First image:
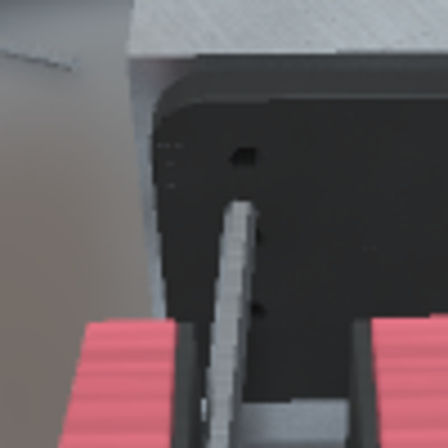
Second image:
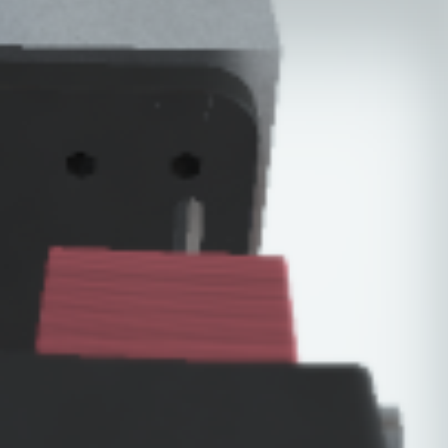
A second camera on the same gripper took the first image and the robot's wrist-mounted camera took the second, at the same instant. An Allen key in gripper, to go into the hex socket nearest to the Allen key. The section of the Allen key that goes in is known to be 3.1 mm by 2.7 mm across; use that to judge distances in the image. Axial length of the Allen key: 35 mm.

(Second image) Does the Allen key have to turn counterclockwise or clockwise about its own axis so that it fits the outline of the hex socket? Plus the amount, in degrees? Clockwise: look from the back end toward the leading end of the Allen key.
Can't tell exactly from this view: somewhere between 23° clockwise and 13° counterclockwise. A closer look or another angle would help.
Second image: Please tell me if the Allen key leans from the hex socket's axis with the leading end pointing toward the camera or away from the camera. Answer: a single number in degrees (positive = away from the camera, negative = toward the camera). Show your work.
If it were straight, the Allen key would be seen about 40° from end-on
It's seen about 36° from end-on
Its back end leans 40 - 36 = 4° toward the camera, so its leading end points away from the camera
So: 4
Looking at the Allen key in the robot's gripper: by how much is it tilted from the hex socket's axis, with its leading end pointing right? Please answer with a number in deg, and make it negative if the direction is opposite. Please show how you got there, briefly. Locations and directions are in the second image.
Leading end at [189, 208]
10 mm back along its center line: [184, 268]
If it were straight, that would be at [194, 273]
The difference has a component of 9.6 px left
At about 10.27 px/mm, that's 9.6 / 10.27 = 0.9 mm
Its back end leans asin(0.9 / 10) = 5° that way, so its leading end points right
So: 5
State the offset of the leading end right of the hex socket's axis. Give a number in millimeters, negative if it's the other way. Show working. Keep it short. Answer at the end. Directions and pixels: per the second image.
Leading end at [189, 208], hex socket at [185, 166]
Gap along the axis ≈ 7.8 mm
Pushed straight in, it lands at [185, 162]
Its miss has a component of 0.5 px right
Scale that way ≈ 9.18 px/mm
Offset = 0.5 / 9.18 = 0.1 mm
So: 0.1
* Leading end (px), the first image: [241, 208]
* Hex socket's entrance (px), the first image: [246, 159]
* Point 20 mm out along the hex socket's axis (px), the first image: [246, 295]
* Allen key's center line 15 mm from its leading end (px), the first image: [230, 327]
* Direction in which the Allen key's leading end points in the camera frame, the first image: [0.07, -0.78, 0.62]
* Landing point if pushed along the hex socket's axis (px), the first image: [241, 159]
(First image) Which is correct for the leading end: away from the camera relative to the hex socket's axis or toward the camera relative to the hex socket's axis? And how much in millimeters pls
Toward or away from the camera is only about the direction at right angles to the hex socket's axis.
0.0 mm
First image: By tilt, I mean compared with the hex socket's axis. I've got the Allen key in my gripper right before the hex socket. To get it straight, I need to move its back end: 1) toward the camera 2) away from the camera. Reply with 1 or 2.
1
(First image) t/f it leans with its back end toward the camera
false
